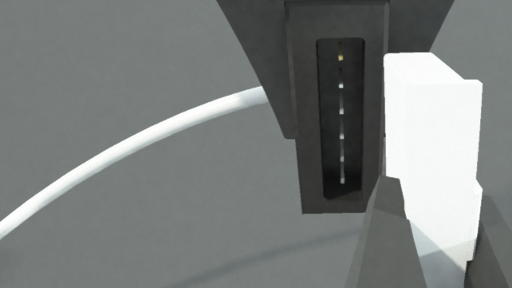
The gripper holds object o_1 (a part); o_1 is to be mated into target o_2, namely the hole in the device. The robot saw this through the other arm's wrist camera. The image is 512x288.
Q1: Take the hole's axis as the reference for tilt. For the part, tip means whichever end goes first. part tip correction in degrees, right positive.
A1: 3

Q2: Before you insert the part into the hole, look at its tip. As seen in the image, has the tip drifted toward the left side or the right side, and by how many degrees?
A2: The left side, 3 degrees

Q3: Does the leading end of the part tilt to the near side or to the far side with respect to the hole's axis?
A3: Far side

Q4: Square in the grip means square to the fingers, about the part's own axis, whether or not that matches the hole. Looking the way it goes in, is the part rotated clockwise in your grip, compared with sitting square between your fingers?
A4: No

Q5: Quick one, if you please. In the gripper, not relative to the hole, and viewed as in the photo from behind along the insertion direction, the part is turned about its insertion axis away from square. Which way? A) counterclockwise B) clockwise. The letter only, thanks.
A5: A

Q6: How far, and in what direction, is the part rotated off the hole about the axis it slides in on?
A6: 2 degrees counterclockwise

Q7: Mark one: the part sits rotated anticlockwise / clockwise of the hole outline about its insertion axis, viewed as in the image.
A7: anticlockwise
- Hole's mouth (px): (341, 128)
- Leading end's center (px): (409, 158)
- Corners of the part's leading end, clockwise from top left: (383, 53), (433, 52), (427, 244), (386, 247)
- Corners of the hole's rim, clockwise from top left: (315, 38), (365, 37), (362, 201), (323, 202)
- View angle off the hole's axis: 32°
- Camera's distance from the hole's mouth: 9.2 cm
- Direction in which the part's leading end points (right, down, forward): [-0.04, -0.53, 0.85]
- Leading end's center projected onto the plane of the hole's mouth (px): (401, 124)
